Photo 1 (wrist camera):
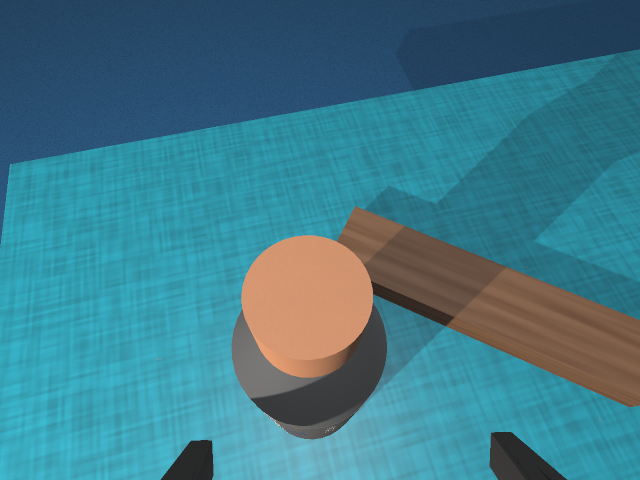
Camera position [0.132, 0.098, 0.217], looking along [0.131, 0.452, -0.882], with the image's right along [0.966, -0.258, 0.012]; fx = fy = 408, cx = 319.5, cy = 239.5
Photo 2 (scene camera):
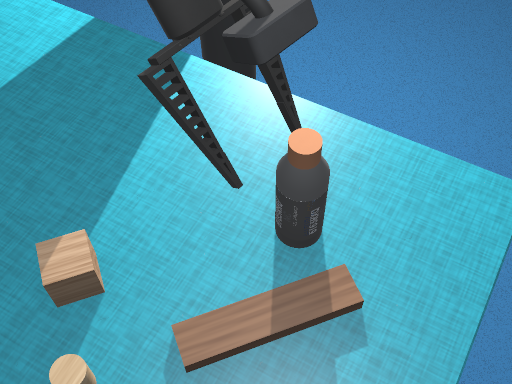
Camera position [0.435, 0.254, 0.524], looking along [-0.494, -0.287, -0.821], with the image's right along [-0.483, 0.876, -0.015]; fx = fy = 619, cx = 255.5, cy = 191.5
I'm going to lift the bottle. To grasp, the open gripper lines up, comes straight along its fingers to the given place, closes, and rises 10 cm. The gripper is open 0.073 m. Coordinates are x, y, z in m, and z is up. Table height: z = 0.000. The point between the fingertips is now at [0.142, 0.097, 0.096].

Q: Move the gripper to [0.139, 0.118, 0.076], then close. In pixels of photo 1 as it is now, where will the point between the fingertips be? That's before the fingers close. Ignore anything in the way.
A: [320, 384]

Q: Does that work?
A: Yes
